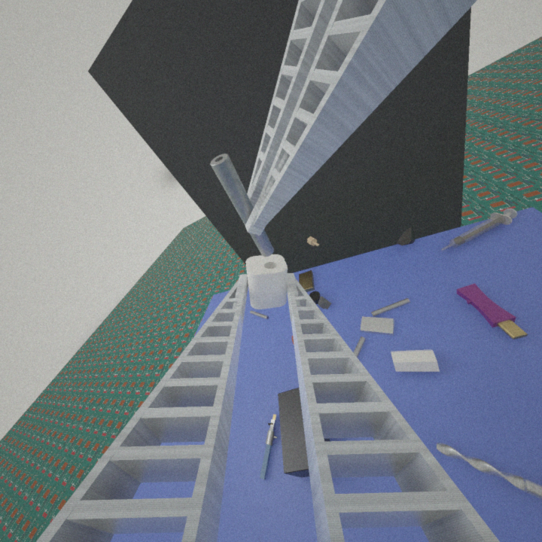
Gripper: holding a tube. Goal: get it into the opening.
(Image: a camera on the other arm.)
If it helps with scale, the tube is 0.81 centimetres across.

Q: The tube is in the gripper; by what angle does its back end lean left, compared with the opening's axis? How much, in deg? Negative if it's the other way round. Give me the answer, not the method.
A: 18

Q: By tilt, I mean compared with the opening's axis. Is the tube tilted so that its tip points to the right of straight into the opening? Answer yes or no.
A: yes

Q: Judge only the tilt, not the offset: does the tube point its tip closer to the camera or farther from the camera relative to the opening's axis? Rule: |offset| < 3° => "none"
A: farther
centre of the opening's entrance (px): x=270, y=265
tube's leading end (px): x=267, y=251
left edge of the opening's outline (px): x=263, y=265
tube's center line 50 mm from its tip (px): x=228, y=177
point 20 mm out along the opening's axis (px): x=269, y=236
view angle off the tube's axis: 46°
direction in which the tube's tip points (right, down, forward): [0.32, 0.57, 0.76]
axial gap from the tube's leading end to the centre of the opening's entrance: 10 mm
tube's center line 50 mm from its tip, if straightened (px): x=264, y=159
